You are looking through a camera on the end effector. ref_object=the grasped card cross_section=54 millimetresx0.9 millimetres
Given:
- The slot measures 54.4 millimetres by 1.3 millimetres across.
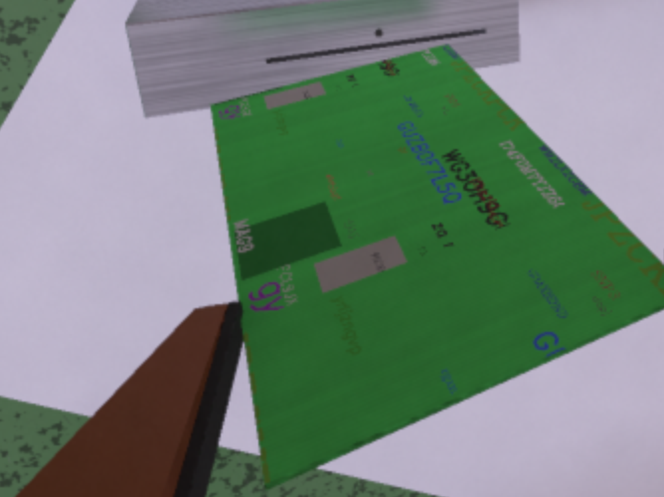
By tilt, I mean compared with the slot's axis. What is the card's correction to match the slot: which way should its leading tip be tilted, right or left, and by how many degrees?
Right, 9 degrees
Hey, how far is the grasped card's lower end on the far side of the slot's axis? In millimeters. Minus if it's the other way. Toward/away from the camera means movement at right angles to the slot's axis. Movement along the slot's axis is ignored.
-2.4
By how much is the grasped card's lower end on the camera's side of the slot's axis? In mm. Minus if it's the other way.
2.4
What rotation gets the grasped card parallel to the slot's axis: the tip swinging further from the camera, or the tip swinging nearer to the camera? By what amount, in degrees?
Nearer, 1 deg
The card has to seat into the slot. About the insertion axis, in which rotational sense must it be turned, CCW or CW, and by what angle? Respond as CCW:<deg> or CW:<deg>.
CW:2
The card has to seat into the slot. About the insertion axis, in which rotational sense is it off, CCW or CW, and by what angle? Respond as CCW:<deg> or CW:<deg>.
CCW:2
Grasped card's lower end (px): (336, 73)
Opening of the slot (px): (379, 45)
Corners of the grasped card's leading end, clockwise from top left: (216, 102), (442, 44), (442, 48), (217, 106)
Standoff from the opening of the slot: 13.6 mm
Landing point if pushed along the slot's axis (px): (332, 47)
